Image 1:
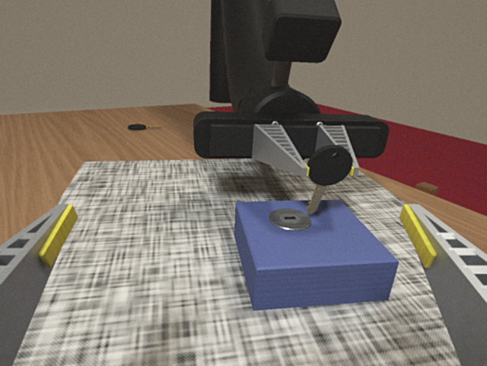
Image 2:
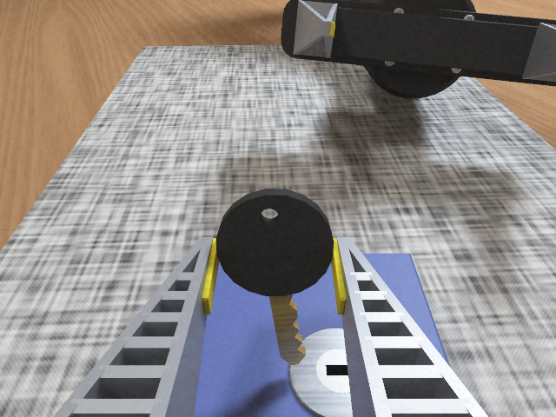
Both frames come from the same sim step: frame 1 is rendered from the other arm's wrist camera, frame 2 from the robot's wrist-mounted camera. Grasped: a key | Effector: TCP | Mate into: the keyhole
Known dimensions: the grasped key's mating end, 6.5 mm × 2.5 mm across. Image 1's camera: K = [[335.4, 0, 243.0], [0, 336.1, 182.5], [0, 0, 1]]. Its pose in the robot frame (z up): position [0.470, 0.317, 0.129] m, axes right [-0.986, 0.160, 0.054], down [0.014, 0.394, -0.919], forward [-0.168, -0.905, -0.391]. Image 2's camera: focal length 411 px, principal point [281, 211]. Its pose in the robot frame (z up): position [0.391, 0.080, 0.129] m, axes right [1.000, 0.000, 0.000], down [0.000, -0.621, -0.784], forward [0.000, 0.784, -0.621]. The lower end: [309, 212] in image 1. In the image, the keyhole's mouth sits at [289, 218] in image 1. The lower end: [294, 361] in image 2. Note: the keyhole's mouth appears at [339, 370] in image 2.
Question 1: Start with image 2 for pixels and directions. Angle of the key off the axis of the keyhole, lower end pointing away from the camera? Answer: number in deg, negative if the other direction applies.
-11.3

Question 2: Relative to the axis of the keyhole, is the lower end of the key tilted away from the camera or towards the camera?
towards
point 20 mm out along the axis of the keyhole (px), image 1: [293, 189]
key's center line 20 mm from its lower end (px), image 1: [320, 187]
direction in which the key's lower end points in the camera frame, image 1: [-0.22, 0.80, 0.55]
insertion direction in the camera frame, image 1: [-0.05, 0.92, 0.39]
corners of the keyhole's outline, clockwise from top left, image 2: [325, 364], [352, 364], [354, 375], [326, 375]
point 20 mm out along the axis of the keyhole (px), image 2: [347, 323]
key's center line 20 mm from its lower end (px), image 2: [284, 299]
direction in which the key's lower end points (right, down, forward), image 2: [0.14, 0.89, 0.43]
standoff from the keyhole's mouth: 0.4 cm
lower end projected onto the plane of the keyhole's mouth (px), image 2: [294, 368]
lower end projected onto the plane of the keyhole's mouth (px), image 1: [308, 217]

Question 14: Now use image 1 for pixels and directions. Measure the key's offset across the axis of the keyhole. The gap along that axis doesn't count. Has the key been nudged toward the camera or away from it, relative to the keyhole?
Away from it

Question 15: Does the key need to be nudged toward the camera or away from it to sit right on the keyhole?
Toward it

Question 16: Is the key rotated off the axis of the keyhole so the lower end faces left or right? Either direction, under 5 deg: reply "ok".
left
